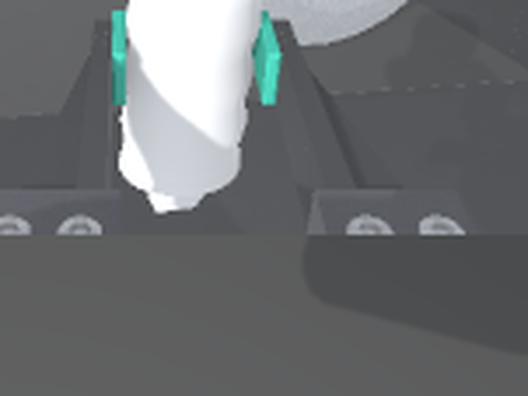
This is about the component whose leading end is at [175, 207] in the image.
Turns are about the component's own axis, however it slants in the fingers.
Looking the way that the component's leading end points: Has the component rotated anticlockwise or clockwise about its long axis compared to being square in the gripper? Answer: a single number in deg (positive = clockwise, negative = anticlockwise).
-13
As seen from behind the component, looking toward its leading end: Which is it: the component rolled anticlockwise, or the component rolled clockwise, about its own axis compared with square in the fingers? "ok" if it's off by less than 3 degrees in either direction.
anticlockwise
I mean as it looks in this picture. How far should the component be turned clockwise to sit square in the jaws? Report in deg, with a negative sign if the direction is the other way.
13
